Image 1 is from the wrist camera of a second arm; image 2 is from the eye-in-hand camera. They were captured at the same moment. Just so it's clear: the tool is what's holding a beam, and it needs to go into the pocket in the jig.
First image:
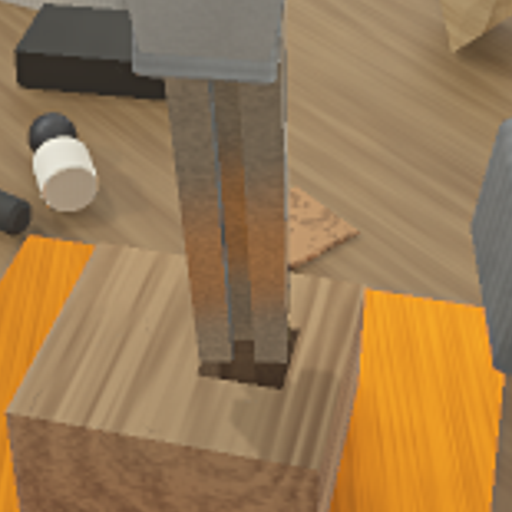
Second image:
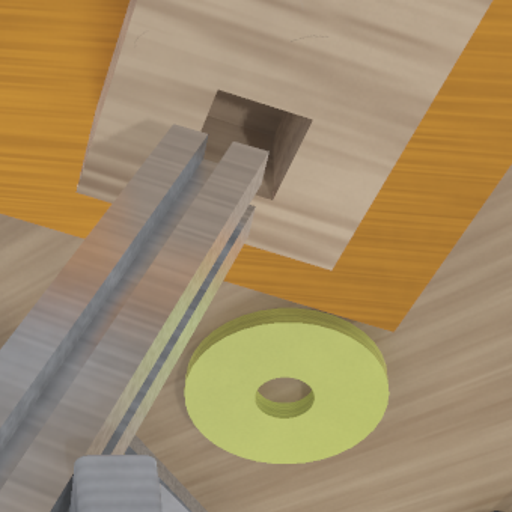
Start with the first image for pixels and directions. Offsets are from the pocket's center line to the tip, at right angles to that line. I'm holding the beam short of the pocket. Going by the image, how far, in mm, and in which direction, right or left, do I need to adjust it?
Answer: 1 mm, right

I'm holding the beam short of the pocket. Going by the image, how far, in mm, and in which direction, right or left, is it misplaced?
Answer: 1 mm, left

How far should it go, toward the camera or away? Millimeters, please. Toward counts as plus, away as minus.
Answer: -5 mm

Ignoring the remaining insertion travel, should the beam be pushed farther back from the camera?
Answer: Yes.

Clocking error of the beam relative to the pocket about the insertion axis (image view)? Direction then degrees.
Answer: CCW 11 deg

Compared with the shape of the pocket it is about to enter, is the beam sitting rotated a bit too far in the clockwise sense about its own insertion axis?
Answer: No

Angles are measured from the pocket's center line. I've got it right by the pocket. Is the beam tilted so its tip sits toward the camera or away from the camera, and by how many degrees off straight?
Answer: Tip away from the camera, 16°

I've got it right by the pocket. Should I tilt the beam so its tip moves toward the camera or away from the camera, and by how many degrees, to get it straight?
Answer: Tip toward the camera, 16°

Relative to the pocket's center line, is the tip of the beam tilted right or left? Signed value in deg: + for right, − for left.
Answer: 2

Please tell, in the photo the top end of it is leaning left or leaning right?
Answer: left
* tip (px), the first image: [245, 323]
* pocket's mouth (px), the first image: [249, 351]
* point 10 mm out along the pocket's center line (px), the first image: [249, 310]
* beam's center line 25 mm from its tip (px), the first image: [240, 241]
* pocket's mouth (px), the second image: [246, 147]
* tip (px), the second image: [211, 181]
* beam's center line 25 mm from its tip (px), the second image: [153, 269]
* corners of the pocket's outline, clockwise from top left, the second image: [217, 89], [313, 119], [272, 200], [183, 172]
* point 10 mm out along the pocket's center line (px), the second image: [244, 182]
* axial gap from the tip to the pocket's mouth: 12 mm
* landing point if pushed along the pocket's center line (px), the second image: [215, 140]
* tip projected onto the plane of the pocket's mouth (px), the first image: [245, 371]
